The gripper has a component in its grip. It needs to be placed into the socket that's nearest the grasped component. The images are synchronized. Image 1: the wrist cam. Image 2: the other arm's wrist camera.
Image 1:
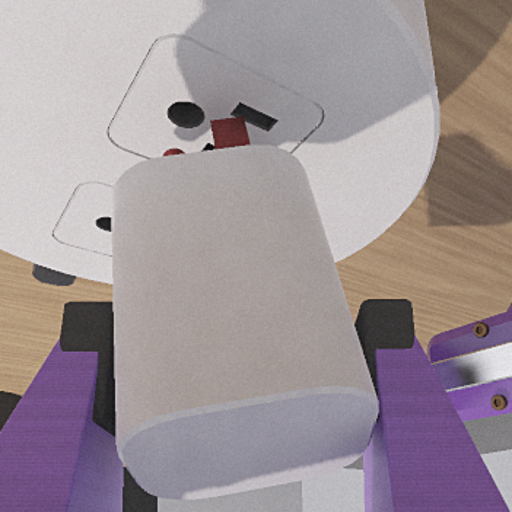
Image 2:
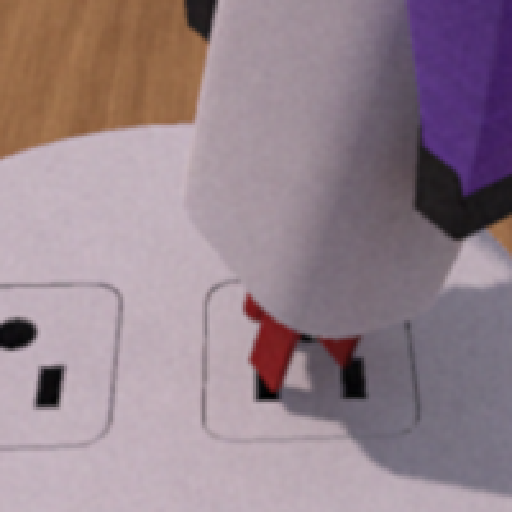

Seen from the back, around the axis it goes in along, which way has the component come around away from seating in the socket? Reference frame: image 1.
Counterclockwise
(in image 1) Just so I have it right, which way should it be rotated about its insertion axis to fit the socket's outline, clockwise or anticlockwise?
Clockwise
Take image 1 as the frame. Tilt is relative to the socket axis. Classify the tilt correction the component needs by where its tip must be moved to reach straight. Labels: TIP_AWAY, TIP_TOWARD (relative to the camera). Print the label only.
TIP_TOWARD
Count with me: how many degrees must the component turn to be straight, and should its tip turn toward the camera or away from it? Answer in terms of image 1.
15 degrees, toward the camera.
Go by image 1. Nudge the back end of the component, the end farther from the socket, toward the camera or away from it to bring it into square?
Away from it
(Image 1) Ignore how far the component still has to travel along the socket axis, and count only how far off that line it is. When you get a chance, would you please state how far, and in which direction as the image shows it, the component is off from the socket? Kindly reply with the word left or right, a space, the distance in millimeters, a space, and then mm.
left 1.7 mm
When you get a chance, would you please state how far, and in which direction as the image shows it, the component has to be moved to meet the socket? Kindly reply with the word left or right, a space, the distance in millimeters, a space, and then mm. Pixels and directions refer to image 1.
right 1.7 mm
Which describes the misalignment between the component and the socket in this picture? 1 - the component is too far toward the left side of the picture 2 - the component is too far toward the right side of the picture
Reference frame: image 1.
1
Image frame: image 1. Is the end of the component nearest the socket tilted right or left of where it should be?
left
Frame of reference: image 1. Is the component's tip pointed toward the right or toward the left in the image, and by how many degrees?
Toward the left, 7°
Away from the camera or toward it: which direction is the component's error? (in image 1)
Away from the camera.
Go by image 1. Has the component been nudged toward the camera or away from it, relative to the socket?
Away from it
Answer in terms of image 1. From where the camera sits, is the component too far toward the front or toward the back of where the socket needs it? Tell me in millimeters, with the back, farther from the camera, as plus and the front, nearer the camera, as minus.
+3.9 mm
